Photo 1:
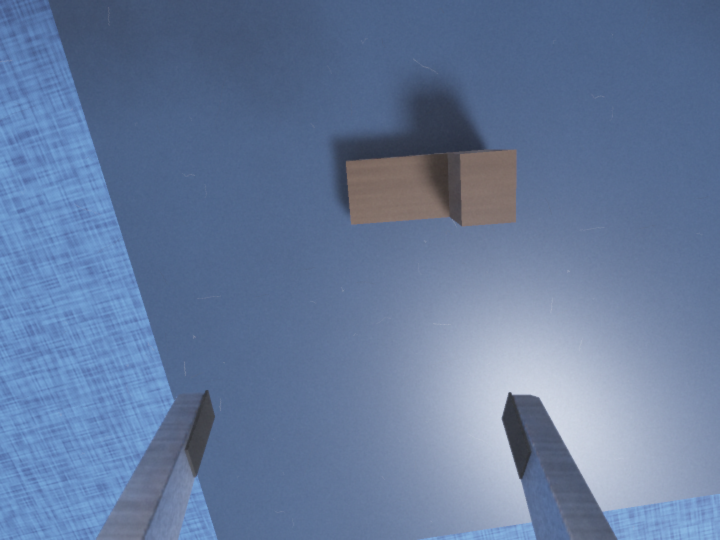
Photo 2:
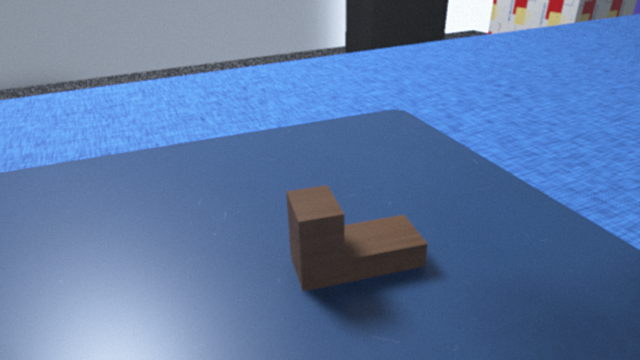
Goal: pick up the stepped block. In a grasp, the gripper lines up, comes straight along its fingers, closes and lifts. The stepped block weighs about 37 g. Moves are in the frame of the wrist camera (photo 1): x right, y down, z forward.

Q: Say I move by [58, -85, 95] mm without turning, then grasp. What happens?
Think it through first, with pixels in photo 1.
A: Open fingertips: [399, 163] and [566, 164]
Their height above the table: 30 mm
Way in: clear.
The fingers overlap it by 20 mm from their tips.
Width at the pads: 24 mm
Once gripped, the pads press on it head-on.
Weight: about 37 g
Center of mass: [441, 186]
The pads can hold that.
Answer: It's held firmly, and lifts cleanly.

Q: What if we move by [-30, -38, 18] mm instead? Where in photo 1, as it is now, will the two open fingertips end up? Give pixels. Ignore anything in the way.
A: [132, 260] and [388, 262]

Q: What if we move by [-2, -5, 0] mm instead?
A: [205, 385] and [498, 387]
